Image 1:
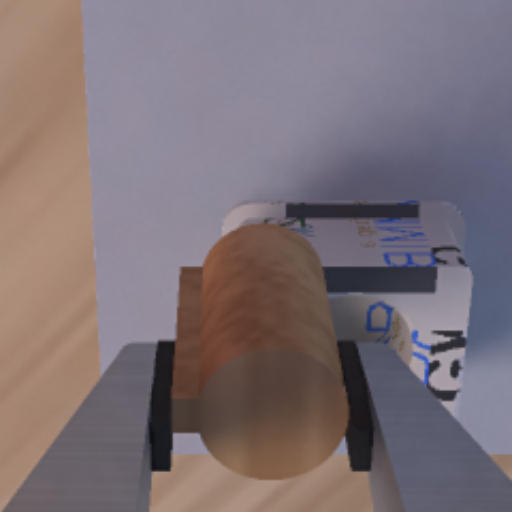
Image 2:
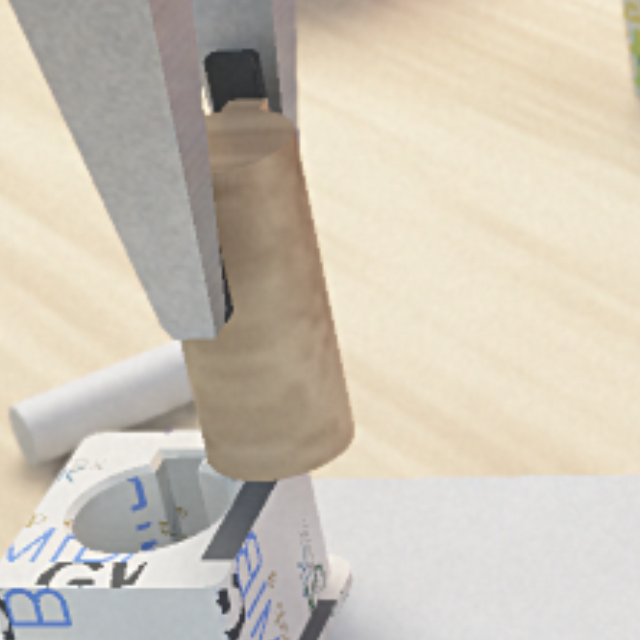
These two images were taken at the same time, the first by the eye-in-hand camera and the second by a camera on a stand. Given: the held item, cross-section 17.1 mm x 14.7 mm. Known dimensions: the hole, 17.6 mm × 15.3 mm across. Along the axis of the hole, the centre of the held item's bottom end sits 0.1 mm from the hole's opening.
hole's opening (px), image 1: [351, 353]
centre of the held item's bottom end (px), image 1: [262, 281]
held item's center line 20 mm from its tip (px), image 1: [268, 357]
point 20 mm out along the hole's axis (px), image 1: [369, 437]
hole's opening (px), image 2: [149, 505]
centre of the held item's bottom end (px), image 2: [281, 442]
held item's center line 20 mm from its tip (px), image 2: [241, 260]
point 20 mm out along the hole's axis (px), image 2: [104, 321]
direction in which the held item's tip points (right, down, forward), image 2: [0.13, 0.88, 0.46]
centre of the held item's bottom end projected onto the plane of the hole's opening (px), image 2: [281, 443]
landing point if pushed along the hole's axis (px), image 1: [262, 280]

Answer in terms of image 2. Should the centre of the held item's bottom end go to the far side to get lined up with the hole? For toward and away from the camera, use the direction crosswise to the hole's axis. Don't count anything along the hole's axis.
no

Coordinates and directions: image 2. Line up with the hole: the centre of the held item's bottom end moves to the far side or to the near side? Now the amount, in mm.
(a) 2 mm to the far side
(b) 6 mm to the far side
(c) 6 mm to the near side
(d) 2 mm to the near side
c
